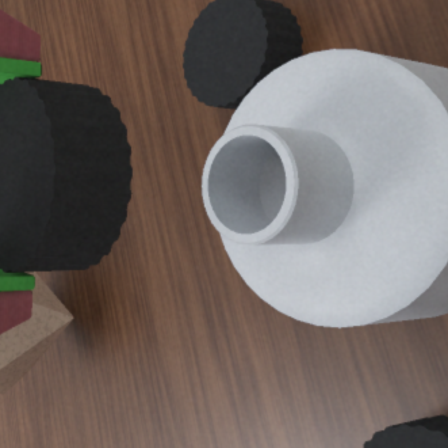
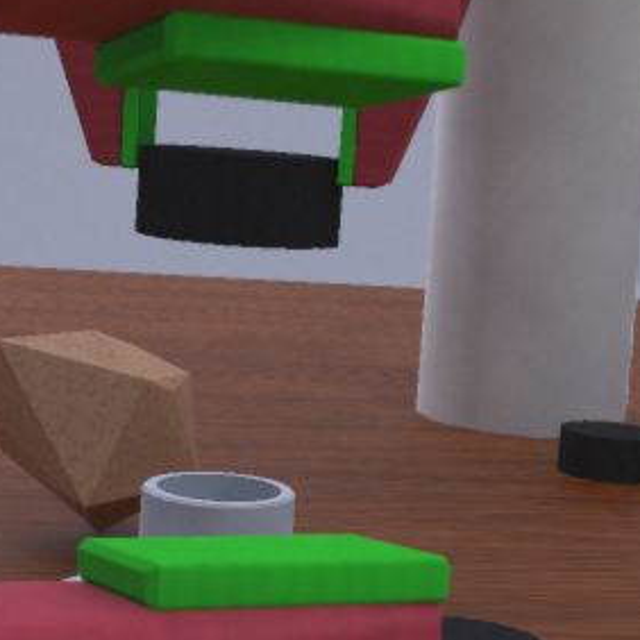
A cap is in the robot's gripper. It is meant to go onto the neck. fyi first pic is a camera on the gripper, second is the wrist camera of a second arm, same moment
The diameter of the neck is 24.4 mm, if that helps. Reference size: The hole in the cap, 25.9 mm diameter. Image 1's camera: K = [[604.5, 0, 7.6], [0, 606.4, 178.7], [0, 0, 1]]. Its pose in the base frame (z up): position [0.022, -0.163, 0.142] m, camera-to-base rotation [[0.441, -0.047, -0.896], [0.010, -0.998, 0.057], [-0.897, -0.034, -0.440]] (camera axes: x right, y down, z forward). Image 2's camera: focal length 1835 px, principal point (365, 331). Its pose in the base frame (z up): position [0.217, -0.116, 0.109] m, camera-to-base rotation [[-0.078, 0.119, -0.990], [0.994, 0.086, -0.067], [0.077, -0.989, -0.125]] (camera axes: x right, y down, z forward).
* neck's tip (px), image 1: (244, 184)
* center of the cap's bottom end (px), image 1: (75, 177)
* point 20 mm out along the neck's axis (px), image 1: (166, 181)
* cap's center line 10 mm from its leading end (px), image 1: (24, 175)
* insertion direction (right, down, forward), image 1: [0.90, 0.03, 0.44]
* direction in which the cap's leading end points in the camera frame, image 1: [0.90, 0.03, 0.44]
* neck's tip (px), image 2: (219, 487)
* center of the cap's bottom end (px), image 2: (237, 238)
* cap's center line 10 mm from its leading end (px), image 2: (241, 174)
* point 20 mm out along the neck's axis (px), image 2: (227, 363)
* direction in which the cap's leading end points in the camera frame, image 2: [-0.08, 0.99, 0.12]
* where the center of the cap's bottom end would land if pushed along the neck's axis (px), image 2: (220, 486)
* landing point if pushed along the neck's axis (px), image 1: (242, 184)
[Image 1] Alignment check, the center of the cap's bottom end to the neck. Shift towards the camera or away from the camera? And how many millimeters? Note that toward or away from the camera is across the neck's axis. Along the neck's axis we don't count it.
towards, 1 mm
